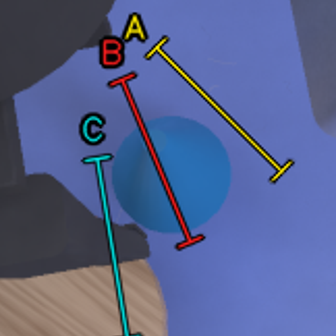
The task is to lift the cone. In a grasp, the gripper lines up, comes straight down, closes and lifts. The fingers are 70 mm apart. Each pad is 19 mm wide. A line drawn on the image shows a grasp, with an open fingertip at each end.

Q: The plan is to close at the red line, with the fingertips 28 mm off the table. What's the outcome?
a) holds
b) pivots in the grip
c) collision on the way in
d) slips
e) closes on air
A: a
